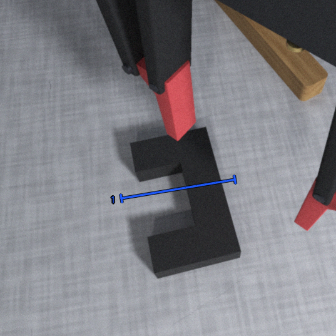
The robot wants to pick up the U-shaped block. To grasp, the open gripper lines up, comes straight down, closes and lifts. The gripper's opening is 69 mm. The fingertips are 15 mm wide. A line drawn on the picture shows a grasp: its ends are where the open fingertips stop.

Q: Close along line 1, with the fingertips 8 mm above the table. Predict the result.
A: It's held firmly, and lifts cleanly.
